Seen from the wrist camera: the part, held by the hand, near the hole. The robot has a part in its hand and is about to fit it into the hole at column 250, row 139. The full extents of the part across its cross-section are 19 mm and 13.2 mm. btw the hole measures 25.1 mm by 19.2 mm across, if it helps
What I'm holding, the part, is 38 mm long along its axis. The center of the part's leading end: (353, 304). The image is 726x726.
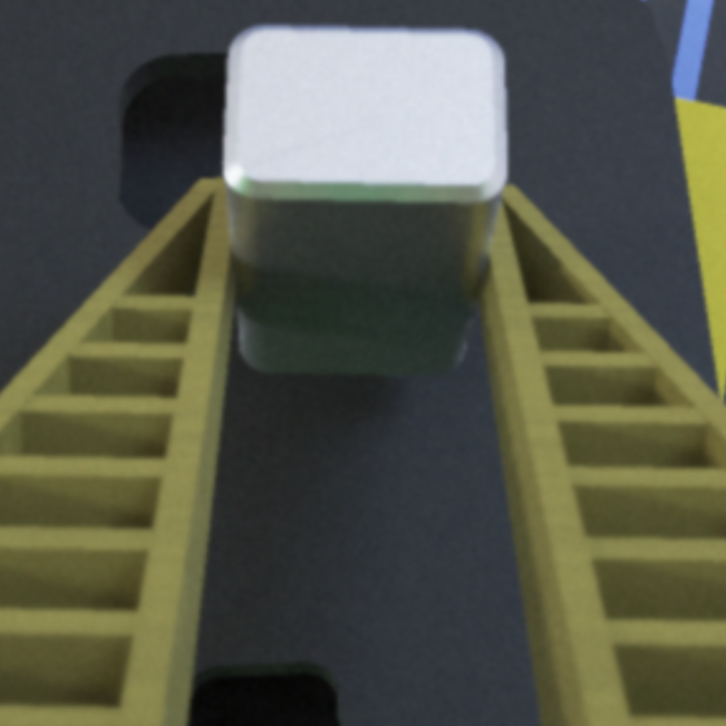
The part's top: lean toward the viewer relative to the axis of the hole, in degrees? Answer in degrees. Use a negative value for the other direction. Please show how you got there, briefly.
Bottom at (353, 304)
30 mm back along its center line: (363, 154)
If it were straight, that would be at (359, 140)
The difference has a component of 14.5 px toward the viewer
At about 12.35 px/mm, that's 14.5 / 12.35 = 1.2 mm
Its top leans asin(1.2 / 30) = 2° that way, so its bottom points away from the viewer
=> 2

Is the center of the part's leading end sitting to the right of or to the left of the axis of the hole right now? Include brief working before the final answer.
Bottom at (353, 304), hole at (250, 139)
Gap along the axis ≈ 6.4 mm
Pushed straight in, it lands at (352, 332)
Its miss has a component of 96.7 px to the right
Scale that way ≈ 10.89 px/mm
Offset = 96.7 / 10.89 = 8.9 mm
=> right

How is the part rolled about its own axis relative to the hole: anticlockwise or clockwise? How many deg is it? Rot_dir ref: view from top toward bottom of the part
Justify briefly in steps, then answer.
Across its bottom, its midline runs from (253, 302) to (452, 306)
Matched to the hole, that would run from (253, 307) to (452, 301)
So it's rolled about 3° clockwise
=> 3° clockwise

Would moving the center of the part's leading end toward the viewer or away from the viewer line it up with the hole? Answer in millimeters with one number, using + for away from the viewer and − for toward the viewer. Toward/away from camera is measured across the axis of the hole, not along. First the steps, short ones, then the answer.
Bottom at (353, 304), hole at (250, 139)
Gap along the axis ≈ 6.4 mm
Pushed straight in, it lands at (352, 332)
Its miss has a component of 196.1 px toward the viewer
Scale that way ≈ 9.87 px/mm
Offset = 196.1 / 9.87 = 19.9 mm
=> 19.9
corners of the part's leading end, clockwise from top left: (255, 241), (451, 245), (453, 369), (250, 365)
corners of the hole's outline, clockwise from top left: (119, 55), (377, 47), (388, 226), (115, 235)
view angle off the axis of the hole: 28°
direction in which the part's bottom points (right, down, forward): [-0.02, 0.46, 0.89]
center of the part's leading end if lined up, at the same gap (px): (248, 105)
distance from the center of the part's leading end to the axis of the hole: 21.8 mm
